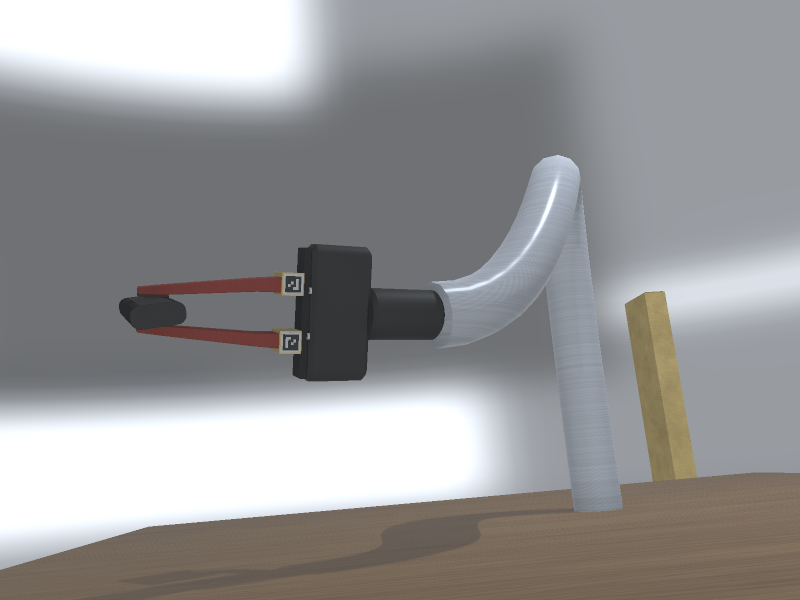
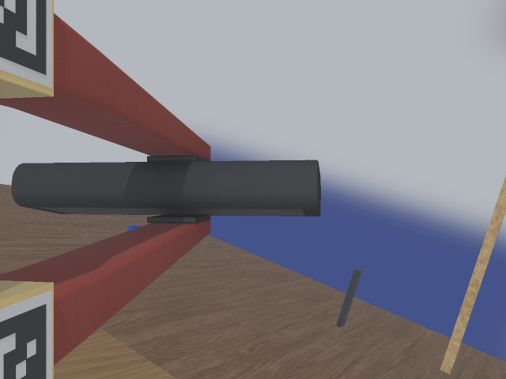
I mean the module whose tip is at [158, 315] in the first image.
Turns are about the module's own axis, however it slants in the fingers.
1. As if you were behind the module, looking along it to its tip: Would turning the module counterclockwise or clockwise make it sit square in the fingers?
counterclockwise

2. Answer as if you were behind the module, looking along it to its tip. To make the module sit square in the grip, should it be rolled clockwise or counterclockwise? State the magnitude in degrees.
9° counterclockwise

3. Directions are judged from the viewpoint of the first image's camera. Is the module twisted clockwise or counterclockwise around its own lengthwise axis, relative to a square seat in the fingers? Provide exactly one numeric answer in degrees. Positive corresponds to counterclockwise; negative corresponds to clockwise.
9

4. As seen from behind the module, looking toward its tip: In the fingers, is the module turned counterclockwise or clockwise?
clockwise
